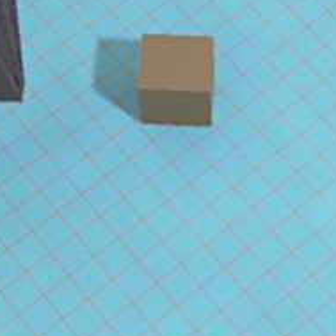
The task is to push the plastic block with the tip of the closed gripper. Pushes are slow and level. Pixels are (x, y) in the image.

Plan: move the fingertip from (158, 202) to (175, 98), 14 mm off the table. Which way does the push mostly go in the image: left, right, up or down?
up

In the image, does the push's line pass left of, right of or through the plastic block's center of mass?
Through it

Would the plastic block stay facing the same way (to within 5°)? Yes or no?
Yes
